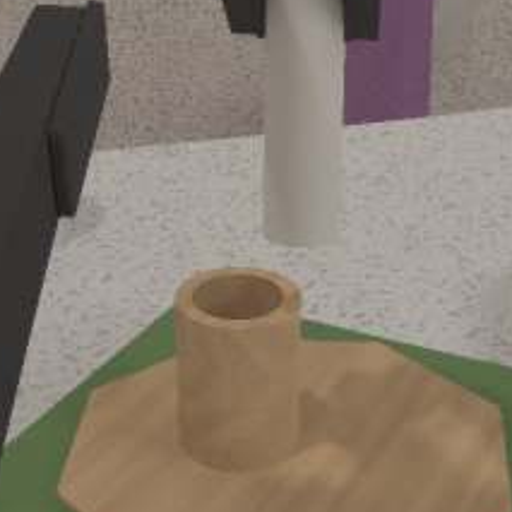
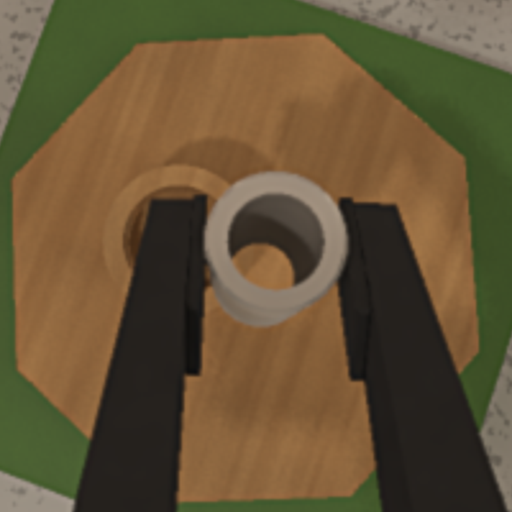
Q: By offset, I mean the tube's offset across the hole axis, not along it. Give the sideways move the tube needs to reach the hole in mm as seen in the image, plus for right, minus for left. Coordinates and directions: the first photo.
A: -15.3 mm
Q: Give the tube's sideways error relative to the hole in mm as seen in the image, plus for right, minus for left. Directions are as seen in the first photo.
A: +15.3 mm
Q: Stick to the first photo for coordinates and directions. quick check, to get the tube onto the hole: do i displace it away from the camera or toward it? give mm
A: away from the camera, 9.0 mm
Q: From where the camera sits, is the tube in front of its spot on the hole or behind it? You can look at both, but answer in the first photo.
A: in front
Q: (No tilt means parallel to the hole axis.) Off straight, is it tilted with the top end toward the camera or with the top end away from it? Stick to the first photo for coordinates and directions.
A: Top away
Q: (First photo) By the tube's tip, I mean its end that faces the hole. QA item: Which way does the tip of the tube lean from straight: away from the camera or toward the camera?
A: The tip leans 5° toward the camera.
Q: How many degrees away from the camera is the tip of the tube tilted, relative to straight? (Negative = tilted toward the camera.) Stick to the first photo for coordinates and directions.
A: -5°
